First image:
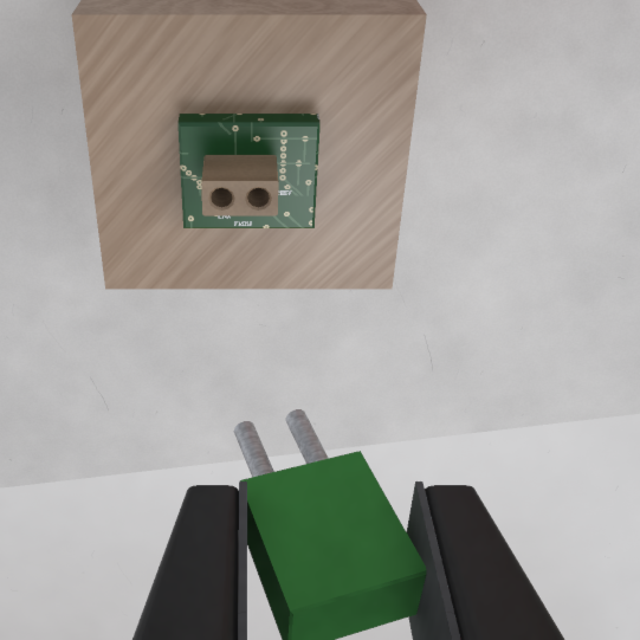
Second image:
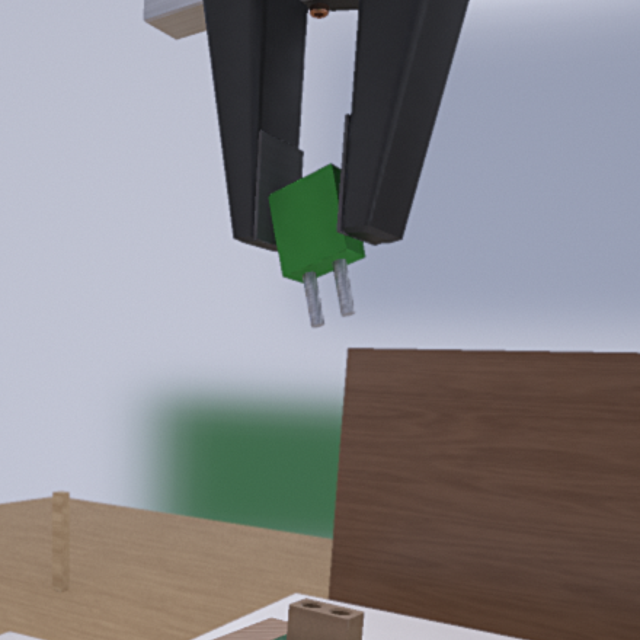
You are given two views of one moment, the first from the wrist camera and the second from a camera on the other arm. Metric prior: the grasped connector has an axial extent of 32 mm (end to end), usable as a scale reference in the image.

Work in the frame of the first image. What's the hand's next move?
Swing the grasped connector's tail end 17.5 deg left and 2.7 deg closer to the camera, pivoting on its leading end. Move the grasped connector 5 mm left and 2 mm closer to the camera. Then guide it straight in.
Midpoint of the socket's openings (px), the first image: (240, 198)
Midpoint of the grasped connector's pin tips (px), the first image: (270, 422)
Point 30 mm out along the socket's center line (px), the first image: (238, 274)
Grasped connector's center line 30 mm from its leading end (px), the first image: (352, 601)
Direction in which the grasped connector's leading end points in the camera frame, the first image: [-0.30, -0.57, 0.76]
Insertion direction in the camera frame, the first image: [0.00, -0.56, 0.83]
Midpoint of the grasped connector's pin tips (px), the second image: (332, 320)
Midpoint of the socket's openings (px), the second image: (326, 608)
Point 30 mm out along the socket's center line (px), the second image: (335, 484)
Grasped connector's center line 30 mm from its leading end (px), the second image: (310, 191)
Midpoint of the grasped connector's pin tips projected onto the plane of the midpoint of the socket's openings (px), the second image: (312, 602)
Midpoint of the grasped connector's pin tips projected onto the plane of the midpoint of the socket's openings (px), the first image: (262, 205)
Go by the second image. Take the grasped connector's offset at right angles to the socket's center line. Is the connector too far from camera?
Yes
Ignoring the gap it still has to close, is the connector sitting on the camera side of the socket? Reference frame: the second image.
No
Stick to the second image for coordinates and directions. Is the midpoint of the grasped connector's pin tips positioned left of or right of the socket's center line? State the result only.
Left
